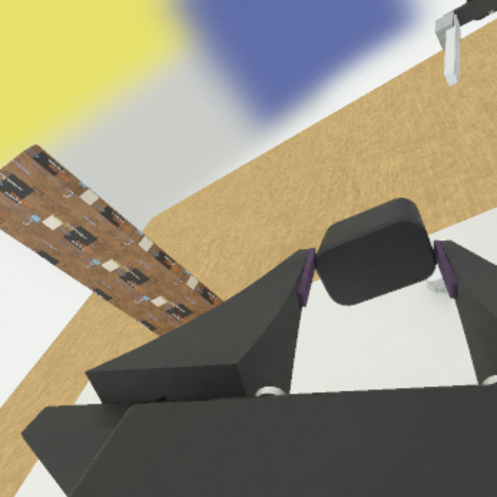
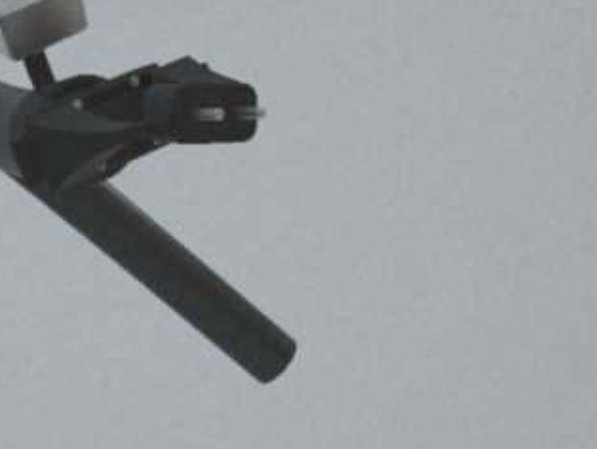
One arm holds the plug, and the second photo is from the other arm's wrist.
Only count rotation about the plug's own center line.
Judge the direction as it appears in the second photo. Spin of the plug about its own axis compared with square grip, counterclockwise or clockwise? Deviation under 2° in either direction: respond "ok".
Clockwise
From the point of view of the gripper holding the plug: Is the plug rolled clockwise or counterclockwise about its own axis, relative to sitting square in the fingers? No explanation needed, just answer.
Counterclockwise
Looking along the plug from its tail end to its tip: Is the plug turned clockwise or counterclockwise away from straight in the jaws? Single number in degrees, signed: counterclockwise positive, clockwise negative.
+19
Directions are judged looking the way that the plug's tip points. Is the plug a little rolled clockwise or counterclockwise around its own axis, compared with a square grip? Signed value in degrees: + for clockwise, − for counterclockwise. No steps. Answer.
-19
